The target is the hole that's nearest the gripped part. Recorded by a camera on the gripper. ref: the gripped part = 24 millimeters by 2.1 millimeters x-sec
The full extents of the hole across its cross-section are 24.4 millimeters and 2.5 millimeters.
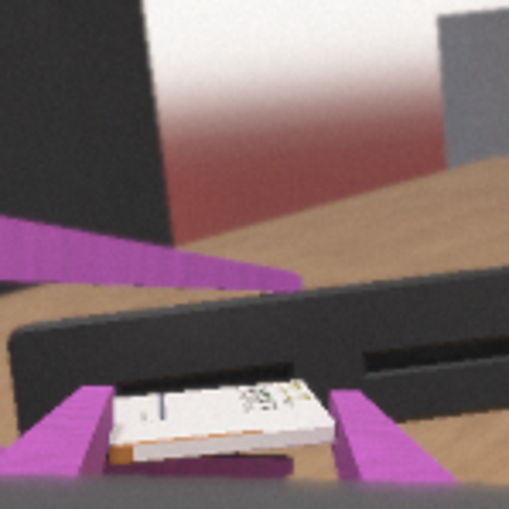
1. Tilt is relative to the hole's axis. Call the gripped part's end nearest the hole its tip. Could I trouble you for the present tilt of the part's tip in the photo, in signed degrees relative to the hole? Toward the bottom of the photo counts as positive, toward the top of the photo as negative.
-4°

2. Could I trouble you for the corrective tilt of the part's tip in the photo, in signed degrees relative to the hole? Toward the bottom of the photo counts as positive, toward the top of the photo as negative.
+4°

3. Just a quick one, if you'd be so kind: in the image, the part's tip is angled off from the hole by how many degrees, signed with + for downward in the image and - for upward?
-4°

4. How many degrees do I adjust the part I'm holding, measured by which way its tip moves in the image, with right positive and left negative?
2°

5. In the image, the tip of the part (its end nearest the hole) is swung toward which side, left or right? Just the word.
left

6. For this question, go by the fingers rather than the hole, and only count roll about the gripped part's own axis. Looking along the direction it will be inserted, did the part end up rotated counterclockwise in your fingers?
Yes

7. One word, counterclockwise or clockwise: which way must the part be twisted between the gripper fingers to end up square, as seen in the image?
clockwise
